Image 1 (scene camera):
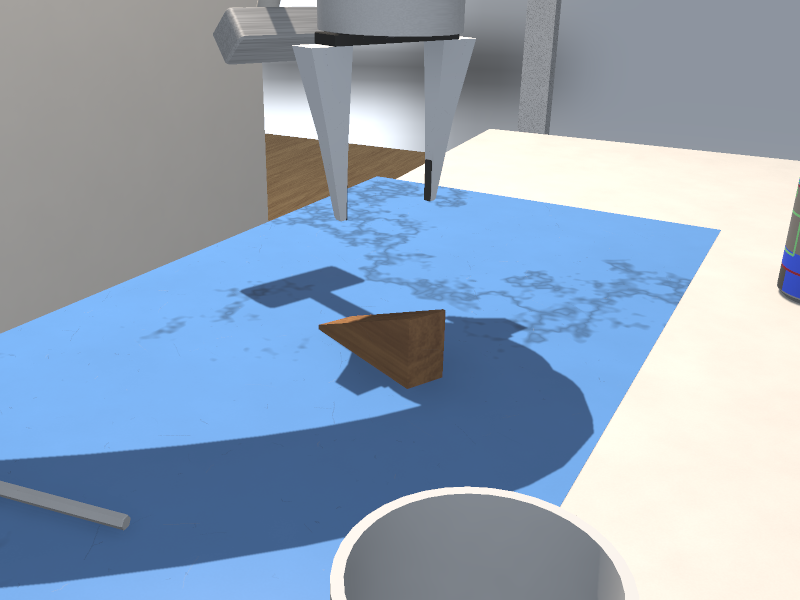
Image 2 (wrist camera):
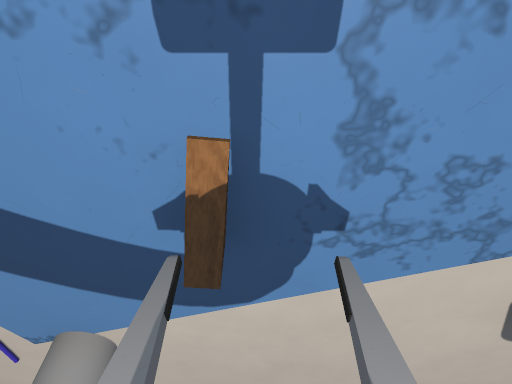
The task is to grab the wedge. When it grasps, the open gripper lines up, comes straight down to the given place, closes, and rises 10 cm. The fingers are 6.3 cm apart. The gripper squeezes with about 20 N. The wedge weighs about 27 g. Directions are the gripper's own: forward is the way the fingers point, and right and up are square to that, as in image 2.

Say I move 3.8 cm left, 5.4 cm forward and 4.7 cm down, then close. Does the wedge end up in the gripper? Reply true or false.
true

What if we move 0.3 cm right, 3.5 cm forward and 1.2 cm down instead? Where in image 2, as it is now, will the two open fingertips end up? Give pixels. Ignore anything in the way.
[203, 217] and [324, 218]

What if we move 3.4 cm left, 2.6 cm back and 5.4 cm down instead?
[115, 375] and [251, 376]
